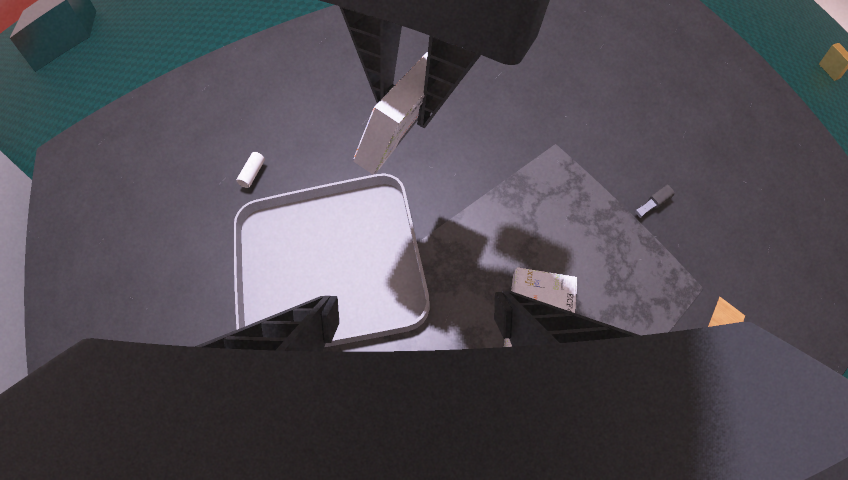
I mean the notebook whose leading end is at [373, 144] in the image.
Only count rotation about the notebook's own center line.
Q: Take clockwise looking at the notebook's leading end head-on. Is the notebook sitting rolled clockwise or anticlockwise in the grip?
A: Clockwise
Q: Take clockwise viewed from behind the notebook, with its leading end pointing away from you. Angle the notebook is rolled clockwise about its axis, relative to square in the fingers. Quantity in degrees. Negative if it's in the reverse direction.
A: -15
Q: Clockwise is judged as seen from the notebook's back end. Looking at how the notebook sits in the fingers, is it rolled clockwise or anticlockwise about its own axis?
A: Anticlockwise
